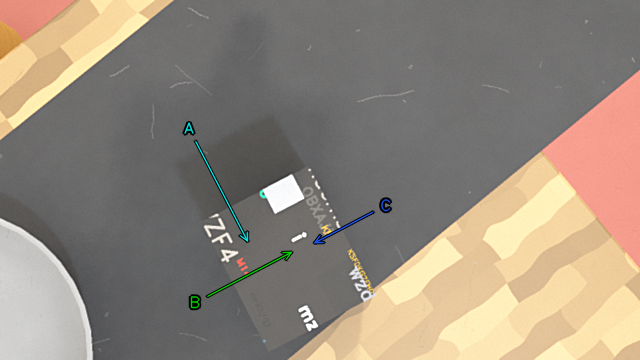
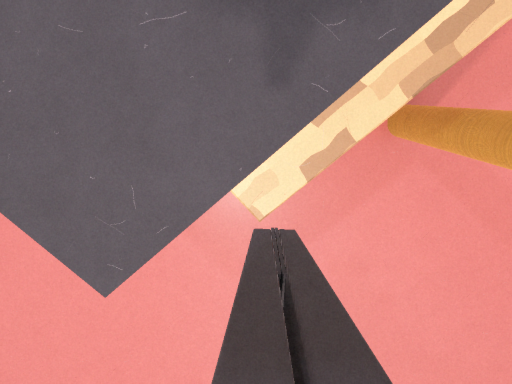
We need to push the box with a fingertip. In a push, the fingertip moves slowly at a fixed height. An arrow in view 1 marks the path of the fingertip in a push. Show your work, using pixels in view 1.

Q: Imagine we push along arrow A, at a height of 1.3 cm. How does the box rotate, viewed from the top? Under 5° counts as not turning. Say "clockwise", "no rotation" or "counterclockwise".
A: Center of mass: (291, 254)
Path: (195, 141) to (247, 240)
Looking along the push, its line passes 2.2 cm right of the center of mass.
Pushing on the right turns it counterclockwise.
Answer: counterclockwise
